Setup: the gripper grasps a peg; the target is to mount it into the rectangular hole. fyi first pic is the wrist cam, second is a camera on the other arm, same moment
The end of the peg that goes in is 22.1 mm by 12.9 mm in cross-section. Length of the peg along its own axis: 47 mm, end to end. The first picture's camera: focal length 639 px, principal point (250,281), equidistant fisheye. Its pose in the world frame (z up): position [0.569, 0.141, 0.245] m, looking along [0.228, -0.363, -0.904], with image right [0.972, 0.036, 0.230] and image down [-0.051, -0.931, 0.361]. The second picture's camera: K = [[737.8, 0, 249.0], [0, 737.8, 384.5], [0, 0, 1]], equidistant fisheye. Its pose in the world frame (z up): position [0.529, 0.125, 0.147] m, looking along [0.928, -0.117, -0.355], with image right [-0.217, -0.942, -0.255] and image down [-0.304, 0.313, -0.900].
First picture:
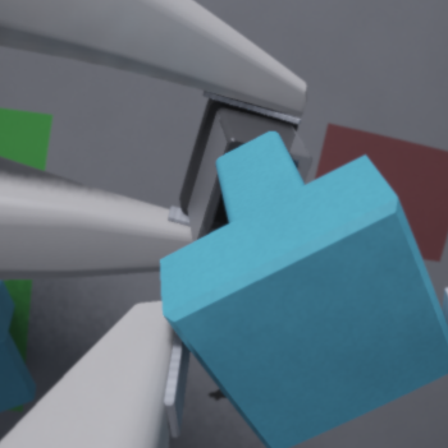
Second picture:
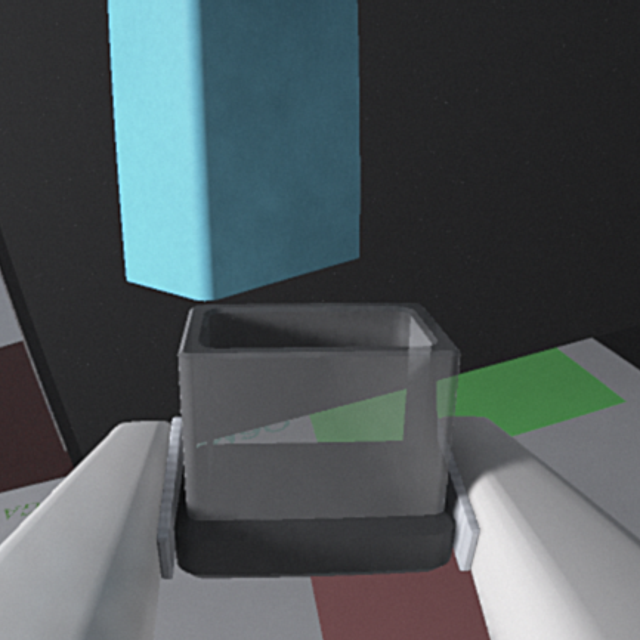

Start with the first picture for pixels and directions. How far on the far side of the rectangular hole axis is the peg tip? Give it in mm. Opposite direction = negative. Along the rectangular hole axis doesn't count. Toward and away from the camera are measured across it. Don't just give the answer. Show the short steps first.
The first picture: tip at (270,191), rectangular hole at (252,206)
The second picture: tip at (247,265), rectangular hole at (314,325)
Let g be the gap along the axis, d the offset away from the first picture's camera, and s the offset to the right in the first picture
s ≈ 4.3 mm
In the first picture it looks -1.6 mm out along the axis: 0.5 g + 0.87 d - 0.03 s = -1.6
In the second picture it looks 5.9 mm out along the axis: 0.96 g + 0.19 d + 0.22 s = 5.9
Solving: g = 6.2 mm, d = -5.3 mm
So: -5.3
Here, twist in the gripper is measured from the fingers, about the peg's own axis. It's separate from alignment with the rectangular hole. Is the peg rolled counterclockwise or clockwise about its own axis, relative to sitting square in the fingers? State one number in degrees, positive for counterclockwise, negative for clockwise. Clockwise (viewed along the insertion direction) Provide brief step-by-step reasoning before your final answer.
Across its tip, its midline runs from (239,207) to (300,176)
Square in the fingers, that would run from (236,195) to (303,188)
So it's rolled about 24° counterclockwise
So: 24
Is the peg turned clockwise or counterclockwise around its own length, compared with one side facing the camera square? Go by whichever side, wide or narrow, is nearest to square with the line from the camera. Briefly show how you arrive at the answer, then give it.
Across its tip, its midline runs from (239,207) to (300,176)
Square to the camera, that would run from (238,203) to (302,179)
So it's rolled about 7° counterclockwise
So: counterclockwise
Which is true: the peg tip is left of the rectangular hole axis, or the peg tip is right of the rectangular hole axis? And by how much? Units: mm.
right, 4.3 mm
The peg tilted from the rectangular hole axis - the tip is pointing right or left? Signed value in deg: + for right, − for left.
1
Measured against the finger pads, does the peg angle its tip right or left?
left
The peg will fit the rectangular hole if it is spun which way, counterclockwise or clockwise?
clockwise
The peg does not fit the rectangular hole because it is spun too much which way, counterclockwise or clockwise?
counterclockwise
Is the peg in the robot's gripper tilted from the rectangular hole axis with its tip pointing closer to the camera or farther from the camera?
farther
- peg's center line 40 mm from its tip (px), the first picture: (318,318)
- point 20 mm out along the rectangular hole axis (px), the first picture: (270,260)
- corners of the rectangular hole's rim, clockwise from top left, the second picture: (208,308), (408,307), (436,344), (202,347)
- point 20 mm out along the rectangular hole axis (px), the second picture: (316,129)
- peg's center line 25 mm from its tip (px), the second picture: (238,15)
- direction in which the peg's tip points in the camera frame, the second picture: [0.03, 0.92, 0.40]
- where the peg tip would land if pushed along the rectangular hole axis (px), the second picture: (248,324)
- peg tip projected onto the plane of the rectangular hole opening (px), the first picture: (264,177)
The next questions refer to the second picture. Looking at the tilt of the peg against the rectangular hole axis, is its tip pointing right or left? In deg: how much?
right, 1 degree
